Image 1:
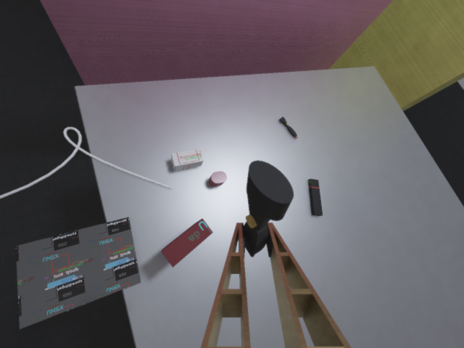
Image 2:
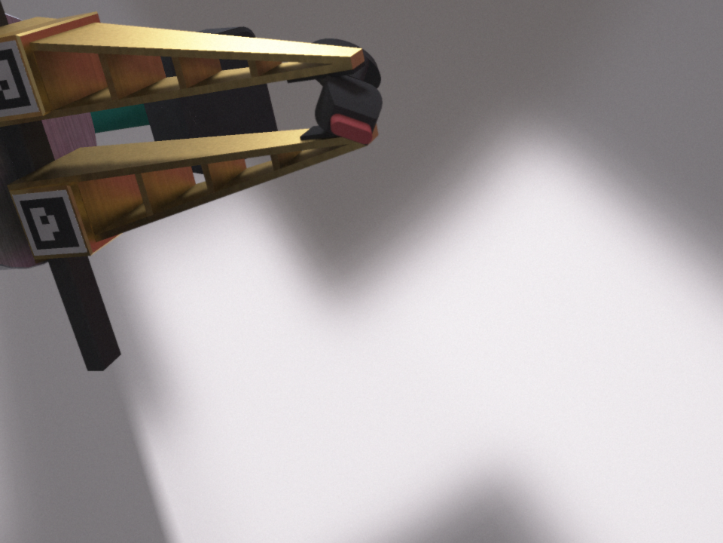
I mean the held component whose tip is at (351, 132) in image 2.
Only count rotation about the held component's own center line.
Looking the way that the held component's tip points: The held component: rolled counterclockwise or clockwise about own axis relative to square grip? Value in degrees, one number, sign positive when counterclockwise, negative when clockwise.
31
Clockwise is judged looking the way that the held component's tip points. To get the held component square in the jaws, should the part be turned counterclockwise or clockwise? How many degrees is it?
clockwise, 31°
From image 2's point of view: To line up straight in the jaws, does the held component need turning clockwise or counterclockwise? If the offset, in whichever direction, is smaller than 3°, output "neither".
counterclockwise
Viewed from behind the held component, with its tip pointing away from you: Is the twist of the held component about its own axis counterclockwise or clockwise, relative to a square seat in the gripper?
counterclockwise
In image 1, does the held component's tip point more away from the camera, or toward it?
away
